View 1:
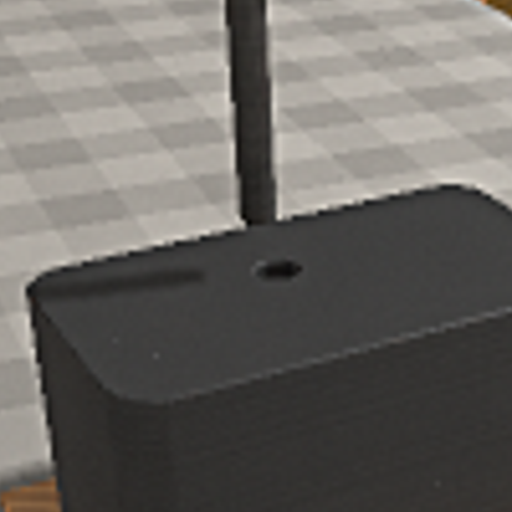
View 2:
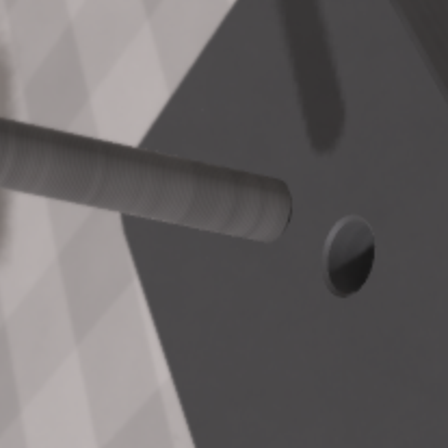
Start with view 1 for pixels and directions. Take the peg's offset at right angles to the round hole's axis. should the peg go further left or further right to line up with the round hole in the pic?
further right
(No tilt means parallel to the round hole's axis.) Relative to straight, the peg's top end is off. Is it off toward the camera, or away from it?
toward
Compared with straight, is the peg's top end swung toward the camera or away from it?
The top end is swung toward the camera.
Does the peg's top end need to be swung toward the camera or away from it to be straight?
The top end needs to be swung away from the camera.
